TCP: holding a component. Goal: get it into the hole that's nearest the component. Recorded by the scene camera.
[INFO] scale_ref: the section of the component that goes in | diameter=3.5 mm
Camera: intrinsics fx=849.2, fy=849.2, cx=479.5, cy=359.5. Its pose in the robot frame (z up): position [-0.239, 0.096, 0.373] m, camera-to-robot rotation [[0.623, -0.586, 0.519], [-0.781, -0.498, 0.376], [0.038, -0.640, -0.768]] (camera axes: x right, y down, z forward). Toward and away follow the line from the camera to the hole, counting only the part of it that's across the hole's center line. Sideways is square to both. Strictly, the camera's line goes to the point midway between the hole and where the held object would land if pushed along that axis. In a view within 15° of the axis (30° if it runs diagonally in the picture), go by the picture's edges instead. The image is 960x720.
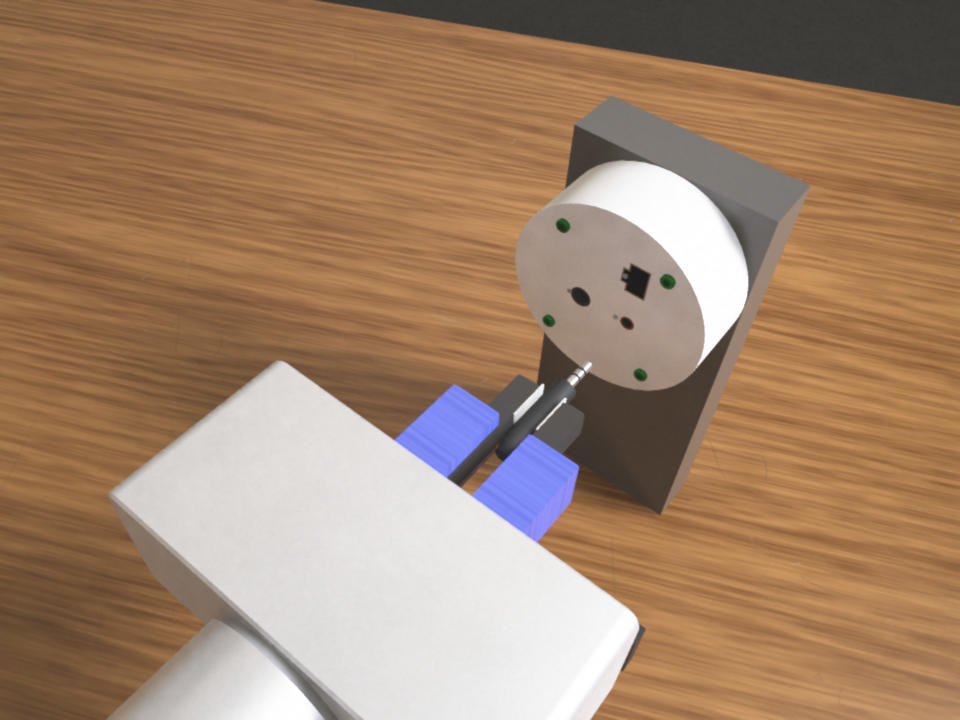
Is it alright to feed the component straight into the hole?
Yes. It's lined up and straight, so slide it straight in.

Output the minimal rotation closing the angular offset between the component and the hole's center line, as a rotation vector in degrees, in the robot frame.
[0, 0, 0]

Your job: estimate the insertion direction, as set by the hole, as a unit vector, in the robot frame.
[1.00, 0.00, 0.00]

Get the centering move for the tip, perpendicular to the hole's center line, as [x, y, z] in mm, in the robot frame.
[0.0, 0.0, 0.1]

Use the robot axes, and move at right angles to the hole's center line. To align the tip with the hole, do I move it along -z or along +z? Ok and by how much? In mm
0.1 mm +z

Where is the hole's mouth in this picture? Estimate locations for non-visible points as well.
[627, 323]

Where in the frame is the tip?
[588, 363]

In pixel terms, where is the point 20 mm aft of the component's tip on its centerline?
[555, 399]

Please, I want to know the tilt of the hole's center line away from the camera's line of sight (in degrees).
50

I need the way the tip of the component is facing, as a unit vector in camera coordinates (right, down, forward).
[0.62, -0.59, 0.52]

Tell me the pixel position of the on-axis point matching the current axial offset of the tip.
[588, 363]
